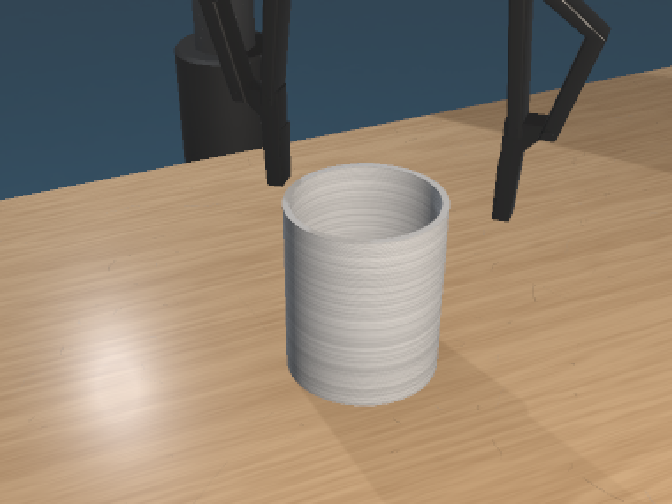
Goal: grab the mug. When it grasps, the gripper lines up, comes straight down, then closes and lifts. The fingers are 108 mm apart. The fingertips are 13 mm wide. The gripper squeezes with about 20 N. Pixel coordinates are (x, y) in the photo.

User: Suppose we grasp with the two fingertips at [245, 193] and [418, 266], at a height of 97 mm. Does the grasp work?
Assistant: No.
